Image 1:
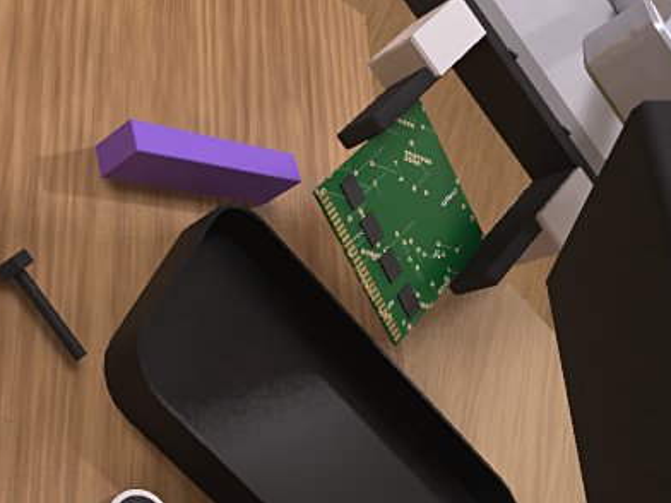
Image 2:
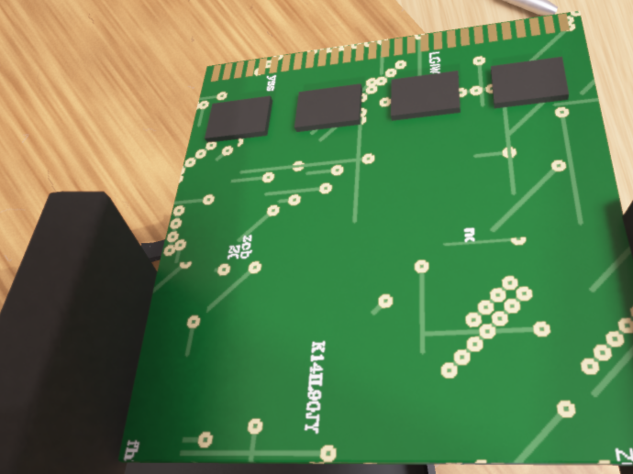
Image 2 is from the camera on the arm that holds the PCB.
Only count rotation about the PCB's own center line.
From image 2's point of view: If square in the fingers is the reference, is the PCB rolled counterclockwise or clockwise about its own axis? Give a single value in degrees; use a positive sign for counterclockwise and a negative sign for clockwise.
12
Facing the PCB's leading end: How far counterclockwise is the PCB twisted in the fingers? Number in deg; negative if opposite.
-12
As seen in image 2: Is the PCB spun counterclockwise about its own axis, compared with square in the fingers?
yes
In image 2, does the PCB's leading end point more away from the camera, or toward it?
away
